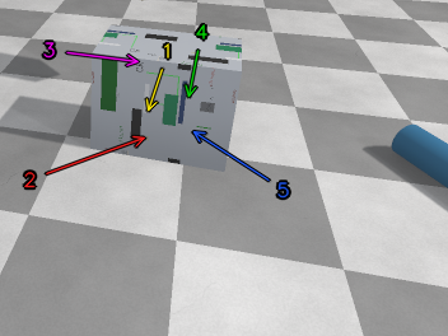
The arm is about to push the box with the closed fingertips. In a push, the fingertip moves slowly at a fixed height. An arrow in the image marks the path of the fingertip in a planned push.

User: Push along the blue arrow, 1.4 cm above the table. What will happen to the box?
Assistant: It slides, and turns counterclockwise by about 15° (seen from above).
